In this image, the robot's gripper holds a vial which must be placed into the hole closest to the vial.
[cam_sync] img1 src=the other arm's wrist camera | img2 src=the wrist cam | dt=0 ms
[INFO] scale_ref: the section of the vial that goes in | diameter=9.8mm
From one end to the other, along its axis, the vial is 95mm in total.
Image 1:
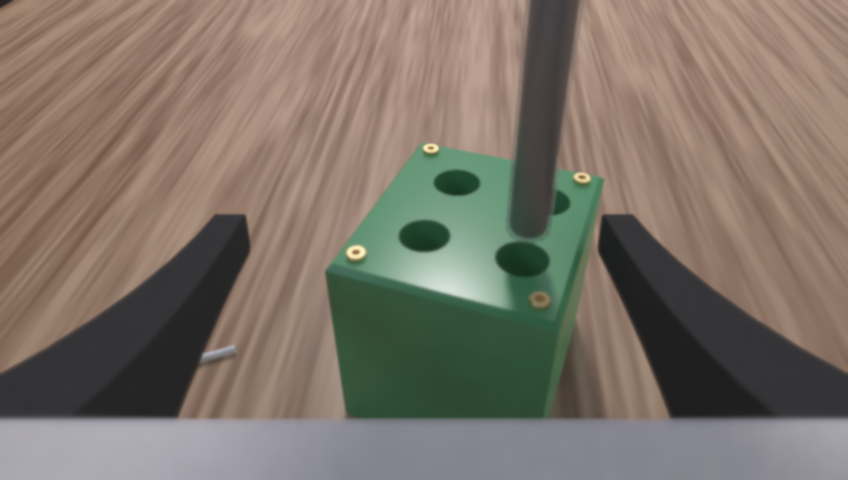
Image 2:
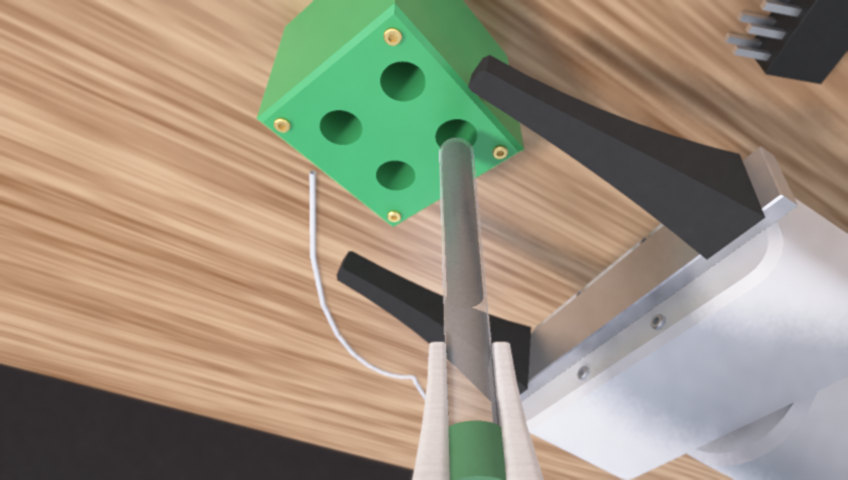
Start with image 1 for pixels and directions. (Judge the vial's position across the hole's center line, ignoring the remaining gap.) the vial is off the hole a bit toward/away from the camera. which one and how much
away, 0.9 mm
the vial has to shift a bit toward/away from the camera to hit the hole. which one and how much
toward, 0.9 mm
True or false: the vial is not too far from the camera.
False
